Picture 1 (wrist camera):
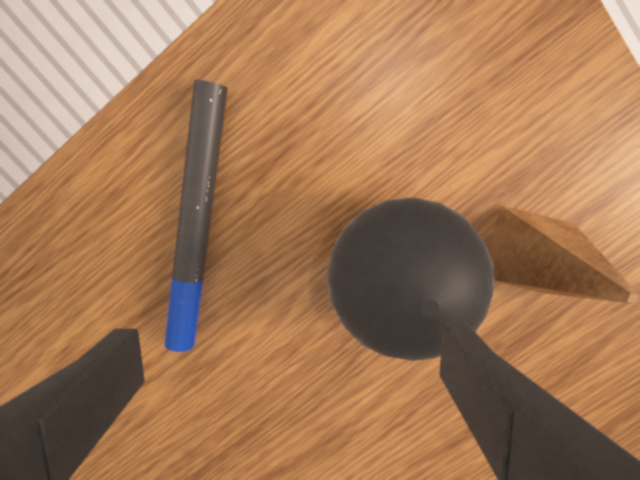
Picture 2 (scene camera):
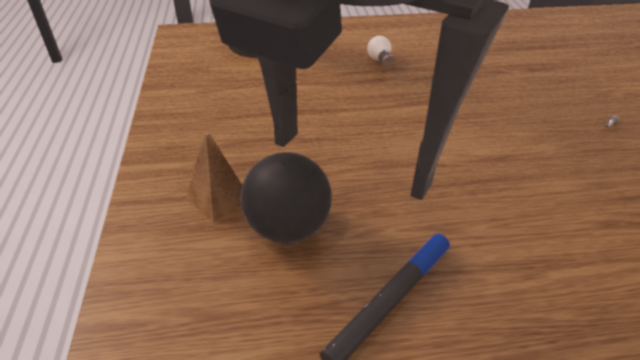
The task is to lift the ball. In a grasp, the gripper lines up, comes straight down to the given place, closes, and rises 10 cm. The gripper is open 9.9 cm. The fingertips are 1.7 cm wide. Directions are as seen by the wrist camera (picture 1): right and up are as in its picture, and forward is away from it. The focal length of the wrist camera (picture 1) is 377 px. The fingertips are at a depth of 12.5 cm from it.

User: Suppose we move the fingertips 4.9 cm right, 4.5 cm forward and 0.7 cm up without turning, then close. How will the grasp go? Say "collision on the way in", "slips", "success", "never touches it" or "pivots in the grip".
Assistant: success
